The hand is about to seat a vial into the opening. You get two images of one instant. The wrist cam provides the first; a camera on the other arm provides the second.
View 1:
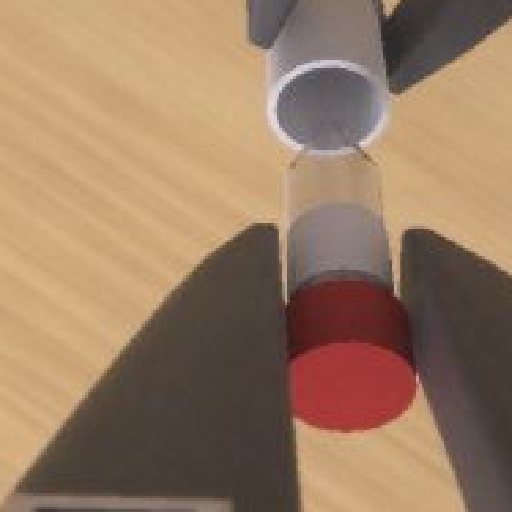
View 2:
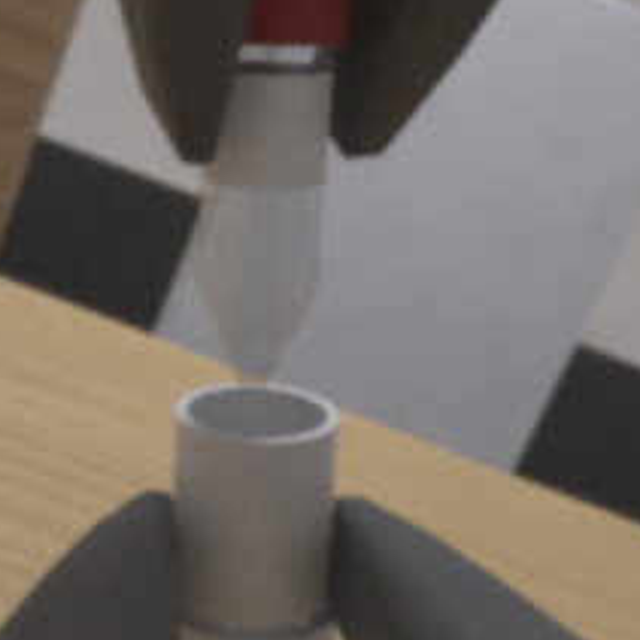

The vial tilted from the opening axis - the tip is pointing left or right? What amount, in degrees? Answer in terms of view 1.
0°
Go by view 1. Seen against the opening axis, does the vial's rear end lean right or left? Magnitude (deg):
0°
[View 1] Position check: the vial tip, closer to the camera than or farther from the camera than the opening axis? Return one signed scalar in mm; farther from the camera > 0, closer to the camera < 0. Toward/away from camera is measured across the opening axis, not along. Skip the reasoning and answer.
1.7
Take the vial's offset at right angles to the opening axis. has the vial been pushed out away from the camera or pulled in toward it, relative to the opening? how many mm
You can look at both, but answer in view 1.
pushed out away from the camera, 1.7 mm
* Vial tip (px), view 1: (329, 128)
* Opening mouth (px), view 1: (328, 109)
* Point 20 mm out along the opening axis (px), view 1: (335, 188)
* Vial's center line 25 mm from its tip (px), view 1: (336, 230)
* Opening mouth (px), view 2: (256, 411)
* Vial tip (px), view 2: (251, 385)
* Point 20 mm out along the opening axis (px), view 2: (264, 260)
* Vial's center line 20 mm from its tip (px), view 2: (259, 234)
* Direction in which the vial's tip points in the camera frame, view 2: [-0.02, 0.96, 0.27]
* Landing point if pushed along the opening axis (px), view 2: (250, 407)
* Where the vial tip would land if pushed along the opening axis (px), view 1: (328, 117)
